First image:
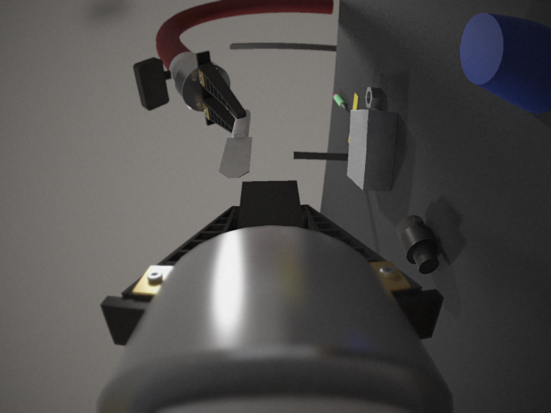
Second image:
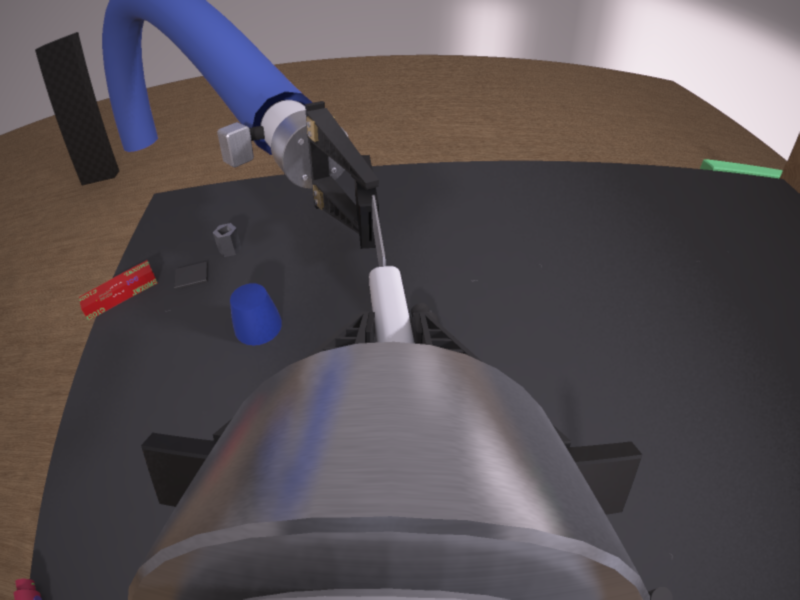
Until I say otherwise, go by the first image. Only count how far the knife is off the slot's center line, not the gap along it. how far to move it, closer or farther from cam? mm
closer, 3.6 mm
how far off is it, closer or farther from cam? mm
farther, 3.6 mm
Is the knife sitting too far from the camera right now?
Yes
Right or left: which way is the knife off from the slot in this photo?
It's off to the left.
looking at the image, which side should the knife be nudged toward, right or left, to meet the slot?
right
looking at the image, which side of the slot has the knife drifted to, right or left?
left
